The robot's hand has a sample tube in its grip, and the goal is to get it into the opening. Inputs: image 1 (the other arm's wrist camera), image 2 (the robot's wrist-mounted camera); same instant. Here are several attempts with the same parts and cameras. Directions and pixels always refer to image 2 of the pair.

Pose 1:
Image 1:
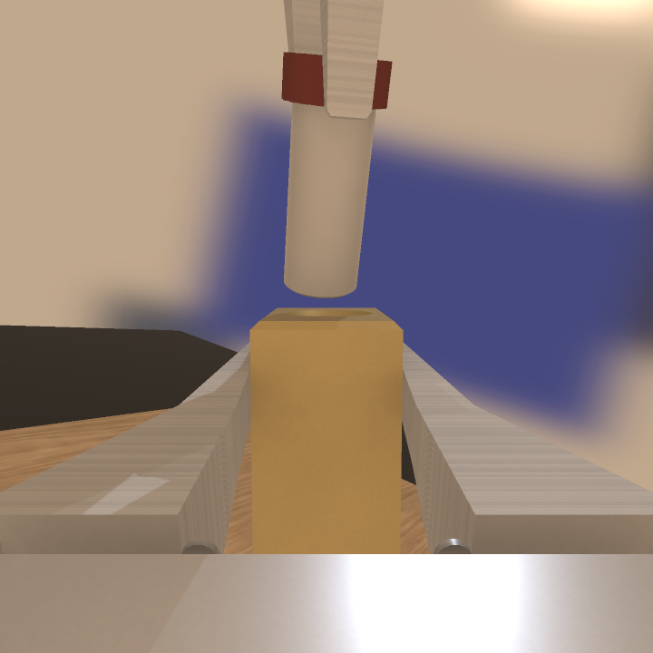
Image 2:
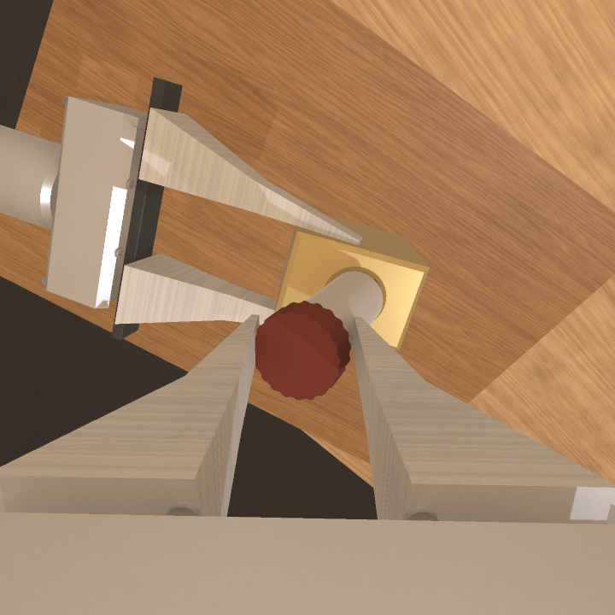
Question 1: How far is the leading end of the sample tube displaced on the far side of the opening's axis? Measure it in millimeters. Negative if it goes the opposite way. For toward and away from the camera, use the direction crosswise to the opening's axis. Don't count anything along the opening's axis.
-2.9

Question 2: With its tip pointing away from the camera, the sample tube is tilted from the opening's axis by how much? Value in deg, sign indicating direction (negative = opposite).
7

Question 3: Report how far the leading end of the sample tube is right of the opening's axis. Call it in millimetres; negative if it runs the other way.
0.9
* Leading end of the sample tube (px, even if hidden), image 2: (356, 297)
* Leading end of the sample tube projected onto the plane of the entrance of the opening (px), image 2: (354, 291)
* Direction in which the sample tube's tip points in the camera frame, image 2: [0.37, -0.29, 0.88]
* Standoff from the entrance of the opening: 9.3 mm

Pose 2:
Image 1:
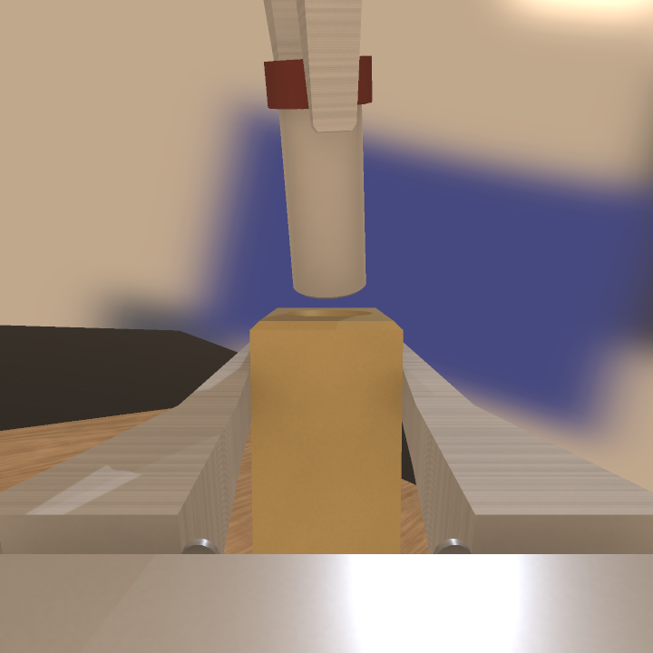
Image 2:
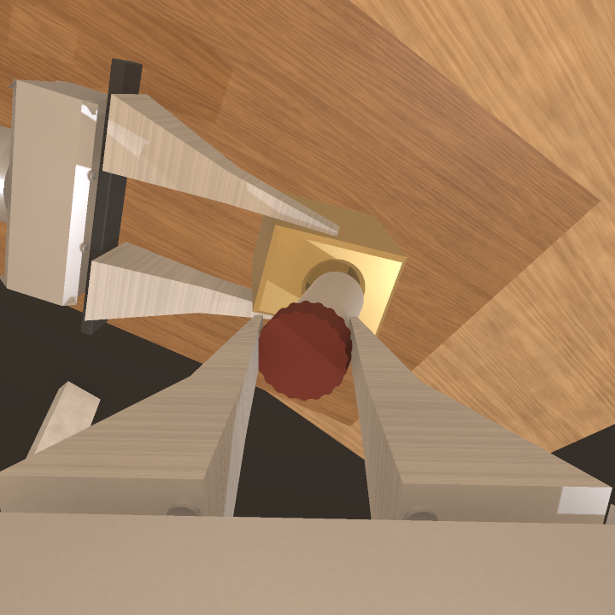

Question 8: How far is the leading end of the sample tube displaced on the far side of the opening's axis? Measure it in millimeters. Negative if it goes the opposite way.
0.2

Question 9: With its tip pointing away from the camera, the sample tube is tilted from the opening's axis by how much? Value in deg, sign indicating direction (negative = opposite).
14

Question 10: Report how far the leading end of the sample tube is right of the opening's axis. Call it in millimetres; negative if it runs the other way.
-0.1
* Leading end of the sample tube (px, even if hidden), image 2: (336, 297)
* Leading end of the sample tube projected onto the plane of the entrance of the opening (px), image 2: (333, 289)
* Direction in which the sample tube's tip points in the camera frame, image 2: [0.22, -0.29, 0.93]
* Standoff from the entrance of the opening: 8.9 mm

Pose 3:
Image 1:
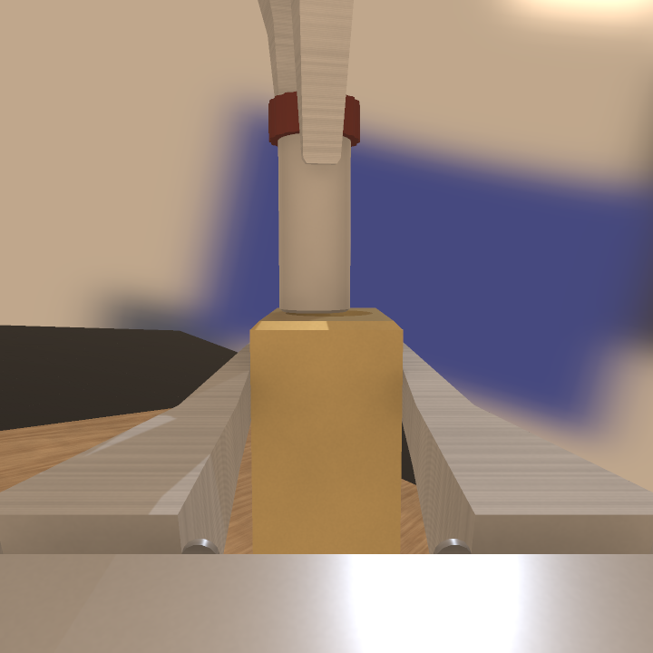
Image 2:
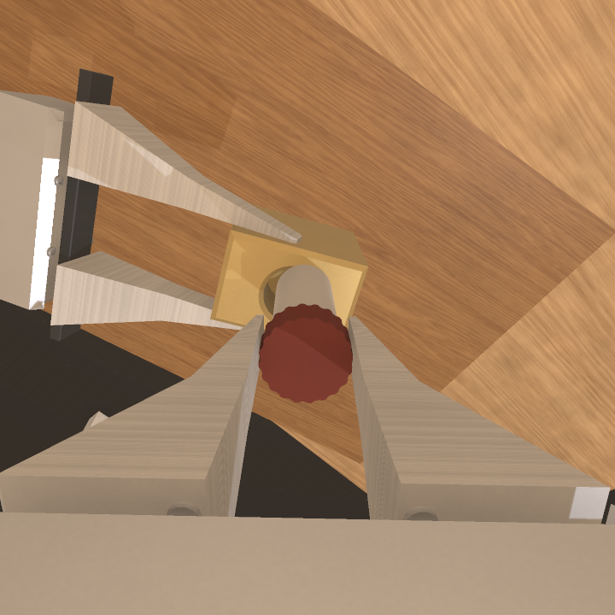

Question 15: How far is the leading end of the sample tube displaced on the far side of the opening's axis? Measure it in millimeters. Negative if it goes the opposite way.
-3.6

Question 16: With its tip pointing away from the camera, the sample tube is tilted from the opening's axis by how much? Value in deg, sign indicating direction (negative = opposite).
0

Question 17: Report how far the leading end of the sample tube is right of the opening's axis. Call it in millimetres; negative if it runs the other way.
5.4
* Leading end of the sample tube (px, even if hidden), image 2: (303, 290)
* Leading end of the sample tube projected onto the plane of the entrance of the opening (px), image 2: (303, 290)
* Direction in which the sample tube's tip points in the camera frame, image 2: [-0.02, -0.36, 0.93]
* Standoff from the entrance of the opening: 0.3 mm

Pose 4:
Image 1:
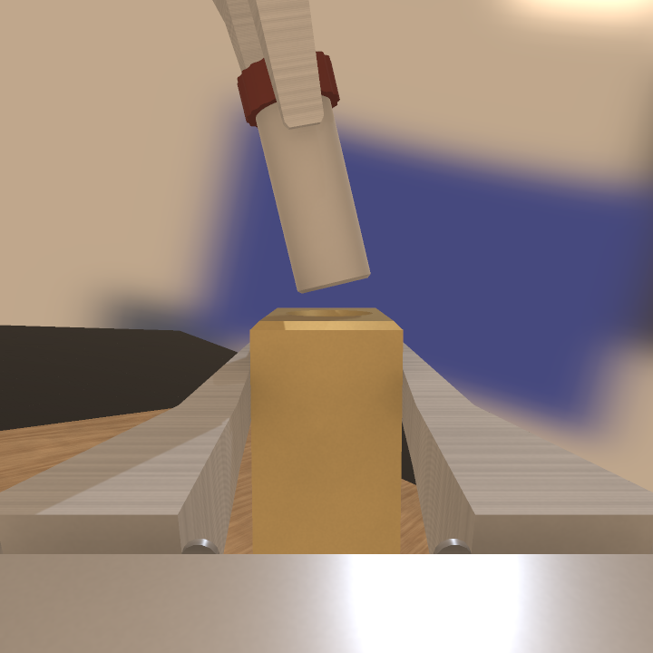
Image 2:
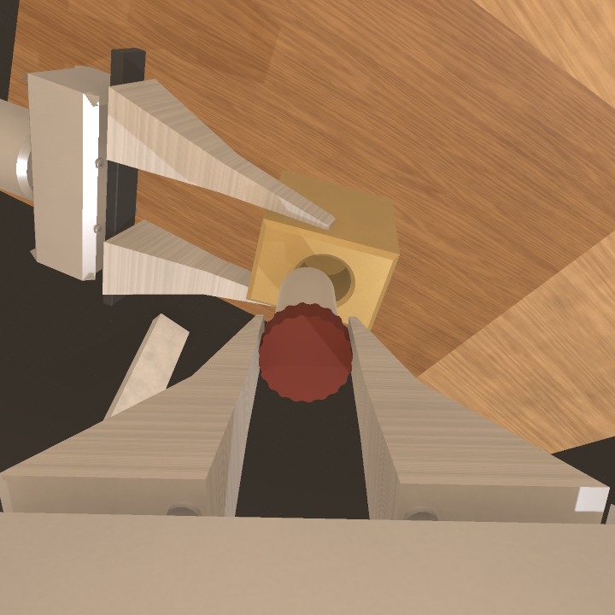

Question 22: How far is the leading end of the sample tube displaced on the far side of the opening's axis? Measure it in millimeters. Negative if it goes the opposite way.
1.0

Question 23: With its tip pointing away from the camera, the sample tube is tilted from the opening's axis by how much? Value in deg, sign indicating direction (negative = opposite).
13

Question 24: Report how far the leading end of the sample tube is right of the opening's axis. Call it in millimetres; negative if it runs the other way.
-6.4
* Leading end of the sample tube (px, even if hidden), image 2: (306, 293)
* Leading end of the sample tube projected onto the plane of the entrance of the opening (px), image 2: (308, 282)
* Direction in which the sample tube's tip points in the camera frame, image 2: [0.01, -0.33, 0.94]
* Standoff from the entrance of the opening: 9.3 mm

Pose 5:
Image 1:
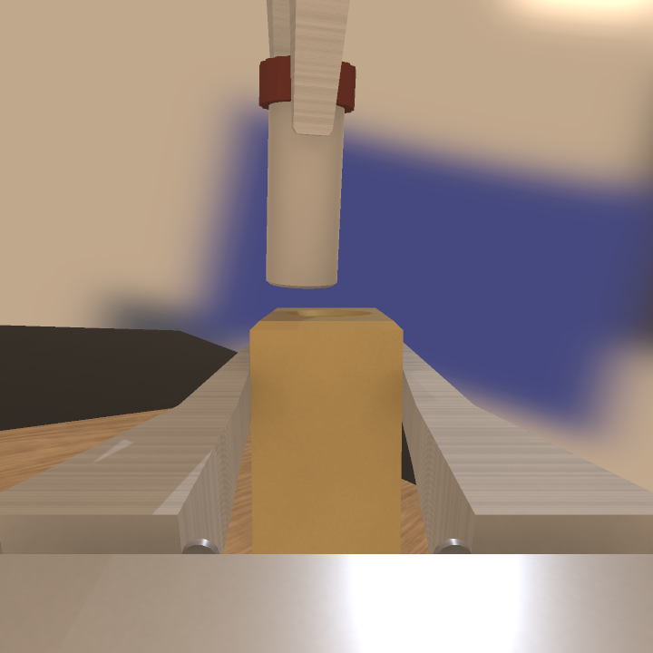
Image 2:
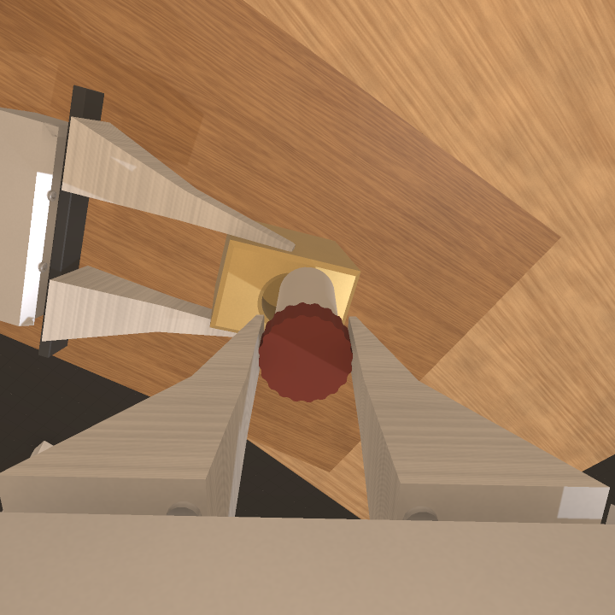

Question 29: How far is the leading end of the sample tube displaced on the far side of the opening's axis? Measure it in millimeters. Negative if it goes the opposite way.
-5.3

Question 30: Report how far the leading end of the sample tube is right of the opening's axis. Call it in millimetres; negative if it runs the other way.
9.0
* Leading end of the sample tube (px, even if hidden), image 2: (306, 293)
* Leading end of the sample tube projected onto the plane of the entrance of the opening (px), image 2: (304, 286)
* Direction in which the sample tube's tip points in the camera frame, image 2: [0.01, -0.33, 0.94]
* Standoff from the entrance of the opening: 9.7 mm
